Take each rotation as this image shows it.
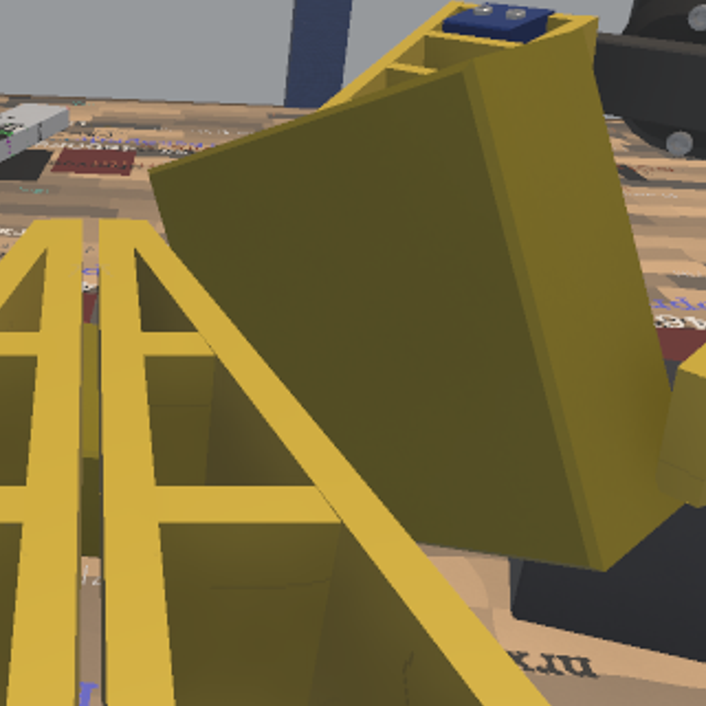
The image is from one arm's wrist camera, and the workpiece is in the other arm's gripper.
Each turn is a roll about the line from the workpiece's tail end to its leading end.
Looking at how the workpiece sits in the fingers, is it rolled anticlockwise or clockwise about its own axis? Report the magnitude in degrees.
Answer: 24.4 deg anticlockwise
